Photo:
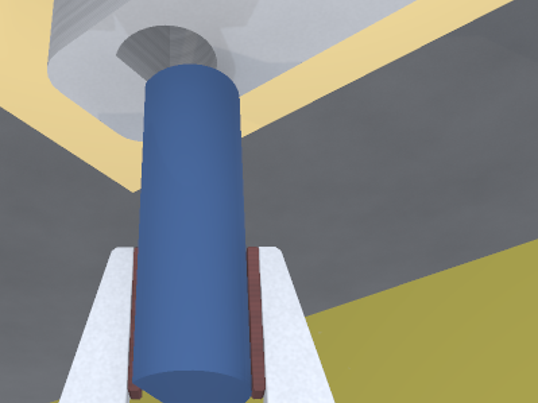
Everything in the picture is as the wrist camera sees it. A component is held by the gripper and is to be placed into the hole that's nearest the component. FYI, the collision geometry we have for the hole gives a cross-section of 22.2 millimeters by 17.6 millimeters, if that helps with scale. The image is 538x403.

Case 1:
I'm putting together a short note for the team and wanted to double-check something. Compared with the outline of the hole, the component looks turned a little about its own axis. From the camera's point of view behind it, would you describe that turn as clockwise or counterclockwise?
Clockwise
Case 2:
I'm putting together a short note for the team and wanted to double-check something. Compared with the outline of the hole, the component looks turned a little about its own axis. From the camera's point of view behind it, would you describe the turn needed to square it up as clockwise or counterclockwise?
Counterclockwise
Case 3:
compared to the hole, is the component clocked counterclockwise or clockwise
clockwise
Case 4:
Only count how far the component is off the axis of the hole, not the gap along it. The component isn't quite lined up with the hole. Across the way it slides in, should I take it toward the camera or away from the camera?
toward
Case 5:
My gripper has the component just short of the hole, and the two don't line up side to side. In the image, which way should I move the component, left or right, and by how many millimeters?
Left, 5.1 mm
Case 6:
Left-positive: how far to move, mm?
5.1 mm
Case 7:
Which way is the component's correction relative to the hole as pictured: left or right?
Left
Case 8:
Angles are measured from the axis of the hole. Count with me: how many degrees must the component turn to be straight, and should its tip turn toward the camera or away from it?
2 degrees, toward the camera.
